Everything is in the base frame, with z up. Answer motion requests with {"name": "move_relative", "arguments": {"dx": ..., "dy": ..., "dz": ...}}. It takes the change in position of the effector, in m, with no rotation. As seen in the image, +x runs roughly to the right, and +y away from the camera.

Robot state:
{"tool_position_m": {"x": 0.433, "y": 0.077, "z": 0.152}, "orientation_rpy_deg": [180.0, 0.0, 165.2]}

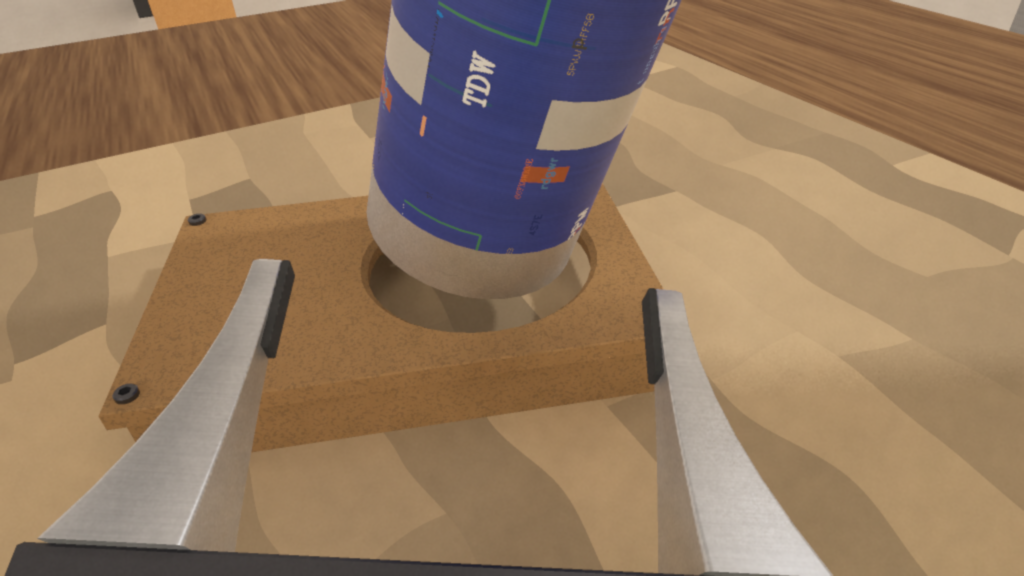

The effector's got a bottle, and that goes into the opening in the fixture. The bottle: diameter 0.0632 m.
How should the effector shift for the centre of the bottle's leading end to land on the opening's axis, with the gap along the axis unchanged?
{"name": "move_relative", "arguments": {"dx": 0.002, "dy": 0.002, "dz": 0.000}}
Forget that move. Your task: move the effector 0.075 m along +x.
{"name": "move_relative", "arguments": {"dx": 0.075, "dy": 0.000, "dz": 0.000}}
